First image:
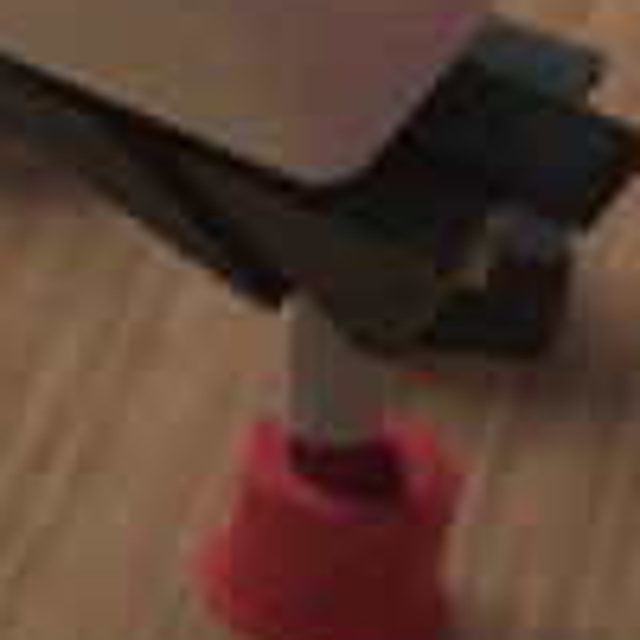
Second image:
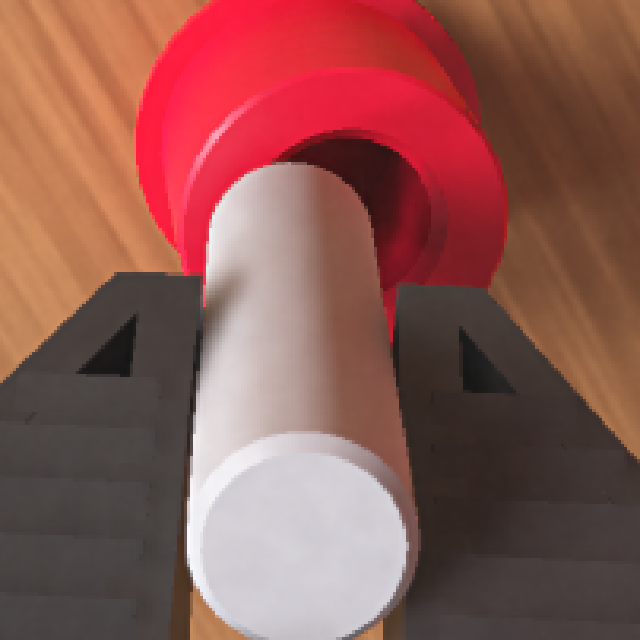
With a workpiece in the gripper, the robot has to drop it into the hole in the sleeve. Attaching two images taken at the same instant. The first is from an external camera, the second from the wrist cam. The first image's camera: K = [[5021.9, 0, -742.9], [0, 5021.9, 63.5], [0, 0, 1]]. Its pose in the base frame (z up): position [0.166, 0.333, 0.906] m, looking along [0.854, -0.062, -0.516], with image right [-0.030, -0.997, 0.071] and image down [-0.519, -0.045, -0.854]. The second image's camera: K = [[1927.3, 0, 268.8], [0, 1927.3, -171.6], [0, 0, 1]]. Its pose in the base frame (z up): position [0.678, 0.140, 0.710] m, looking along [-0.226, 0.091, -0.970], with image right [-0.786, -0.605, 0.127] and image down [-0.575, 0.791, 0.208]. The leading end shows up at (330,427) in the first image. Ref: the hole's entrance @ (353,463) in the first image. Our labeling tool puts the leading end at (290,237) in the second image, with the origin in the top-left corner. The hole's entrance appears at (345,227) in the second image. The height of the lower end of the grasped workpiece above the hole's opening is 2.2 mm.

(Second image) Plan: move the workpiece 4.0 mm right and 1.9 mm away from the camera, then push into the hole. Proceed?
Not yet. Swing the workpiece's rear end 6° right and 5° away from the camera, pivoting on its leading end. Then make that move, and push it straight in.
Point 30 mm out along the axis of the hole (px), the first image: (403,243)
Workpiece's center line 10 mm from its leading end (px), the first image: (341,349)
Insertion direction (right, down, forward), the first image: [-0.07, 0.85, 0.52]
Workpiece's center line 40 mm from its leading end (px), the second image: (302,524)
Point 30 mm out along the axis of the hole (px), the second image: (431,441)
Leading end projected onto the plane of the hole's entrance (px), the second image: (286,224)
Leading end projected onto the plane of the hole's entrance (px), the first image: (327,443)
